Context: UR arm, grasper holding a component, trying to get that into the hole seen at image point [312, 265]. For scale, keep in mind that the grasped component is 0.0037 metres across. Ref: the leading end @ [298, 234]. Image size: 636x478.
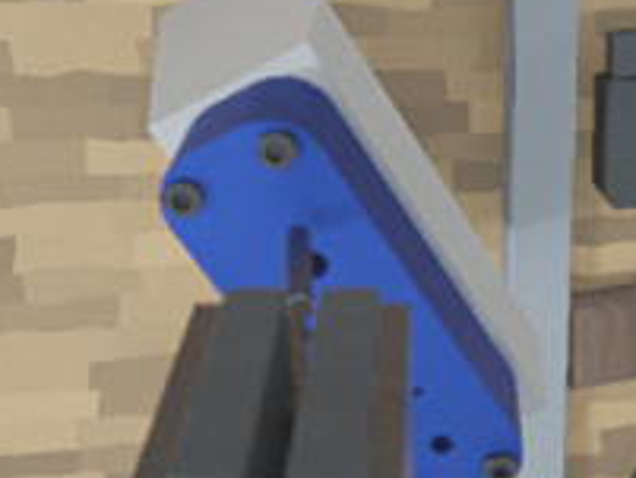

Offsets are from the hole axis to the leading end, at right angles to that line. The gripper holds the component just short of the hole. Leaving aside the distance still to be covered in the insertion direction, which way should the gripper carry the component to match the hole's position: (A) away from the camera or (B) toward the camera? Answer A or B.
A
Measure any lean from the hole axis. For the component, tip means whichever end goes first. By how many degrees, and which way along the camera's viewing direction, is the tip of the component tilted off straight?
10° away from the camera
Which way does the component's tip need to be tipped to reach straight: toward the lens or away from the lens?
Toward the lens, by 10°.
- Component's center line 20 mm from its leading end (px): [299, 296]
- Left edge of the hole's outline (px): [295, 261]
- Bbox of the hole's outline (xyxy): [295, 250, 329, 279]
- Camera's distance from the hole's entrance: 16.7 cm
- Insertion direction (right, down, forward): [0.00, -0.38, 0.92]
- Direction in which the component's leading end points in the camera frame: [-0.14, -0.24, 0.96]
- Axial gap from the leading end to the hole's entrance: 0.0030 m
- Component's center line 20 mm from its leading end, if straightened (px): [278, 317]
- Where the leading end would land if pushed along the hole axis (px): [300, 224]
